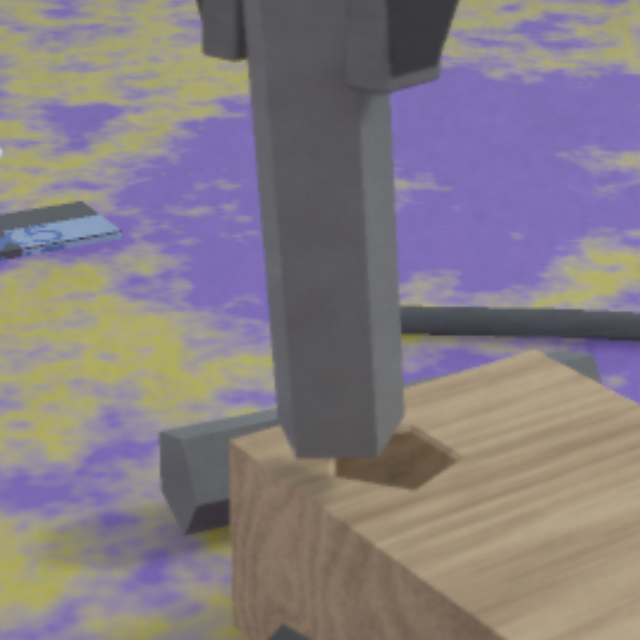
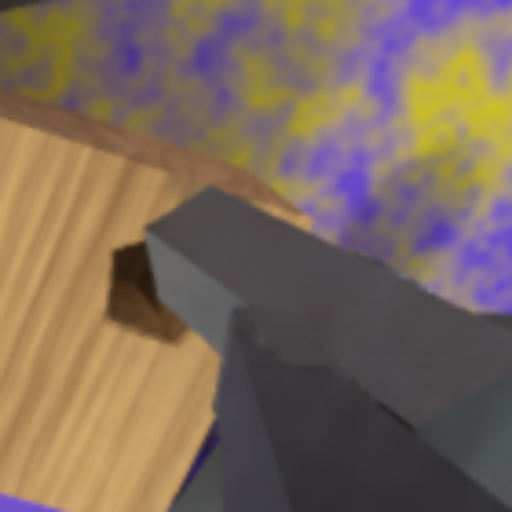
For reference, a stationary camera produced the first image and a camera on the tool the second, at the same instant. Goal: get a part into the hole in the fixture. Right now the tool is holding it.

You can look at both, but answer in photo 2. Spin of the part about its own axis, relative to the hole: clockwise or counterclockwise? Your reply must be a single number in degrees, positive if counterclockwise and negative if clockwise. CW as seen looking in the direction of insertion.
+16

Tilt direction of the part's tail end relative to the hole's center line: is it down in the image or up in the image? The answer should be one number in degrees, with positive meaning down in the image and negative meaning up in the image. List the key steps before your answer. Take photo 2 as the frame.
Tip at (203, 249)
50 mm back along its center line: (356, 353)
If it were straight, that would be at (350, 404)
The difference has a component of 51.0 px up in the image
At about 9.05 px/mm, that's 51.0 / 9.05 = 5.6 mm
Its tail end leans asin(5.6 / 50) = 6° that way, so its tip points down in the image
Answer: -6

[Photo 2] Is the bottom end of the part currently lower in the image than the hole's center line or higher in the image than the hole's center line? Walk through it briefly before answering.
Tip at (203, 249), hole at (164, 286)
Gap along the axis ≈ 6.6 mm
Pushed straight in, it lands at (189, 235)
Its miss has a component of 51.5 px up in the image
Scale that way ≈ 6.35 px/mm
Offset = 51.5 / 6.35 = 8.1 mm
Answer: higher
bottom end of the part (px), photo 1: (340, 428)
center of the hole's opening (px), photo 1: (390, 455)
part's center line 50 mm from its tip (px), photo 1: (317, 86)
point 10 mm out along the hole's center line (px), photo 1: (391, 392)
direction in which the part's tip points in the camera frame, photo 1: [0.05, 0.88, 0.48]
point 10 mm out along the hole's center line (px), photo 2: (183, 310)
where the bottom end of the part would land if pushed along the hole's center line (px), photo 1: (339, 471)
